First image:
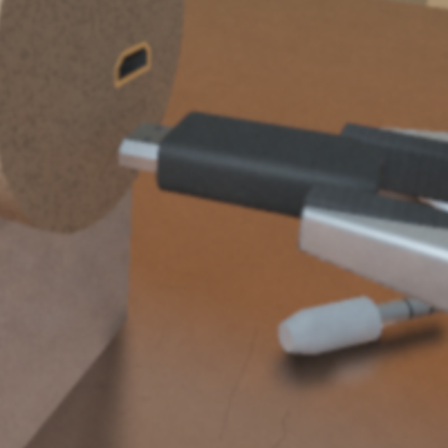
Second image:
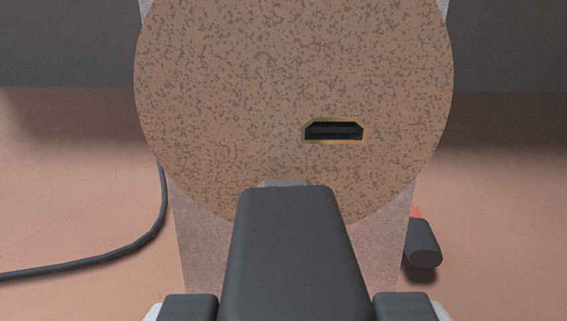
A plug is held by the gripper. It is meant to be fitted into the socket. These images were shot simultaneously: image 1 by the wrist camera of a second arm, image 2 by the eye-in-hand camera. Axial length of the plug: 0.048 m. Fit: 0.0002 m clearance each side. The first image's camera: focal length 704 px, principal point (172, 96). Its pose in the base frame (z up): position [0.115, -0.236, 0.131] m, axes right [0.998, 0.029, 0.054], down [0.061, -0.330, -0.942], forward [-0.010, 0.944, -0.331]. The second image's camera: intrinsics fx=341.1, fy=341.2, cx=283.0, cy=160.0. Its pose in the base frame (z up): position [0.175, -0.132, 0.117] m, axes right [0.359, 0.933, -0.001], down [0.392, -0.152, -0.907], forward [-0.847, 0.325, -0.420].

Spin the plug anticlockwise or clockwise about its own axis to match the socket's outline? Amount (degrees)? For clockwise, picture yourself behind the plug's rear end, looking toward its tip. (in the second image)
clockwise, 2 degrees

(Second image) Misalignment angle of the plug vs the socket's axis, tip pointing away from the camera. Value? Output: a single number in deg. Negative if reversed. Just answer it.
1

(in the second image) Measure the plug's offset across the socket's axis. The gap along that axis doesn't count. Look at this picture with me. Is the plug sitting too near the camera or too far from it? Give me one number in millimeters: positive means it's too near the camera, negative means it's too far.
-10.3 mm

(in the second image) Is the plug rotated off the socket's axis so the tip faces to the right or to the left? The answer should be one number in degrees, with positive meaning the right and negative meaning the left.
-3

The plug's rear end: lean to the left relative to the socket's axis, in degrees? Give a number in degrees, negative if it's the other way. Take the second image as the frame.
-3

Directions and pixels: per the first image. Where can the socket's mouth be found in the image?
(133, 62)

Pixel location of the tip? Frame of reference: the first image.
(132, 140)

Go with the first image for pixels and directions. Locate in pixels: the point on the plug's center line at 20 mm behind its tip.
(229, 158)

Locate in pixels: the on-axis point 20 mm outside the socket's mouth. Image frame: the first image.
(222, 78)

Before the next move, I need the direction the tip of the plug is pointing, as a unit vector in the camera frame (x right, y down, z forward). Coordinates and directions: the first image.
[-0.93, -0.15, 0.33]

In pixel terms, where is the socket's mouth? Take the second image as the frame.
(334, 130)

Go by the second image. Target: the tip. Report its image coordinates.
(285, 186)

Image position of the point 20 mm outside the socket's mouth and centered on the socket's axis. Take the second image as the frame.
(346, 166)

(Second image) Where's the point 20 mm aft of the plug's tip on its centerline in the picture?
(288, 236)

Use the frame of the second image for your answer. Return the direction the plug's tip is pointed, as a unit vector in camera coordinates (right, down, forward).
[-0.03, -0.40, 0.92]

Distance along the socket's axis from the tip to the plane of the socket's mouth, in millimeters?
6.4 mm

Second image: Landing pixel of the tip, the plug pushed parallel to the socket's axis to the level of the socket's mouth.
(285, 174)

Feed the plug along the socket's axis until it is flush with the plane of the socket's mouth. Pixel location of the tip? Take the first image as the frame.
(104, 134)
